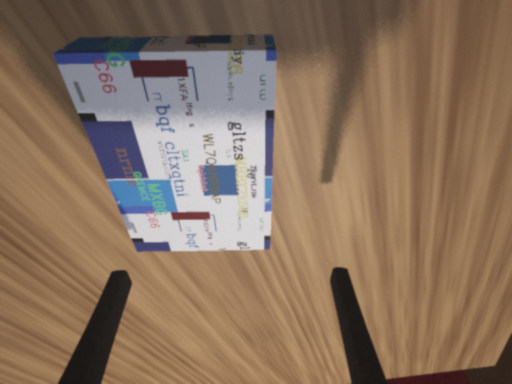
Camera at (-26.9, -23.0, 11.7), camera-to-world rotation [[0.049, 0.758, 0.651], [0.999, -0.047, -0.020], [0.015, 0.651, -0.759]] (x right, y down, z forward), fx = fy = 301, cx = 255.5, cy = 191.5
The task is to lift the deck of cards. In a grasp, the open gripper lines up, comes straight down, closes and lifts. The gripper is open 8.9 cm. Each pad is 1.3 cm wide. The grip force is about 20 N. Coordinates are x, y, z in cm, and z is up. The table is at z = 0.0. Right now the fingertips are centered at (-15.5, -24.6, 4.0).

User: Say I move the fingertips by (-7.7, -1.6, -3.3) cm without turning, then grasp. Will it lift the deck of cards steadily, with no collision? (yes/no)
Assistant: yes

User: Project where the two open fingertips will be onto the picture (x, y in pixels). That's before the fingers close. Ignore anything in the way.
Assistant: (45, 74) and (292, 73)

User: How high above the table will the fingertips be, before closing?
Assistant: 0.7 cm

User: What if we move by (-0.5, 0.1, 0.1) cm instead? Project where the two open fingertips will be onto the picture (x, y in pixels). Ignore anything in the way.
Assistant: (128, 270) and (336, 268)

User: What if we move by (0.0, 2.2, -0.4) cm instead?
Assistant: (181, 266) and (378, 264)

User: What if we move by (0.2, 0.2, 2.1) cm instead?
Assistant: (121, 325) and (347, 321)

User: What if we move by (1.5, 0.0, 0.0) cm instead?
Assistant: (140, 295) and (327, 292)

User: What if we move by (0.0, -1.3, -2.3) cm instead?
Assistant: (118, 237) and (296, 235)

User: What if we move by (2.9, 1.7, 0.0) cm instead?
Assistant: (182, 308) and (359, 306)

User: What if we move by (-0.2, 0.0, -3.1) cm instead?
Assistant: (146, 223) and (319, 221)
